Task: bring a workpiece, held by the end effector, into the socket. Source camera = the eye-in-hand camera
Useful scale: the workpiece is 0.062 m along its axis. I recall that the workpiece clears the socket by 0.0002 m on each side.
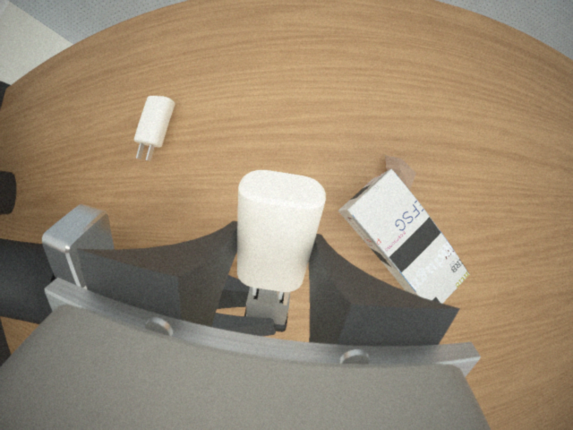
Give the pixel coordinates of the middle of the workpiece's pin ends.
(267, 292)
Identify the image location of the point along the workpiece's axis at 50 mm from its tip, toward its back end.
(279, 213)
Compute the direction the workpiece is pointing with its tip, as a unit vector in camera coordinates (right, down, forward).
[-0.13, 0.79, 0.60]
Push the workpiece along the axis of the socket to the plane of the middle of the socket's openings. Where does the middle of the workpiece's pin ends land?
(267, 292)
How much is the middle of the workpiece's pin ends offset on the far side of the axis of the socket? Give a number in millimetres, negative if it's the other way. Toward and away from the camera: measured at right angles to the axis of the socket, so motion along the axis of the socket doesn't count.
+1.6
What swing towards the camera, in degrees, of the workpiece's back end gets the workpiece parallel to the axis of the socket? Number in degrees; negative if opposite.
0
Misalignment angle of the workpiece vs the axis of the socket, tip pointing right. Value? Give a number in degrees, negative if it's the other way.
0
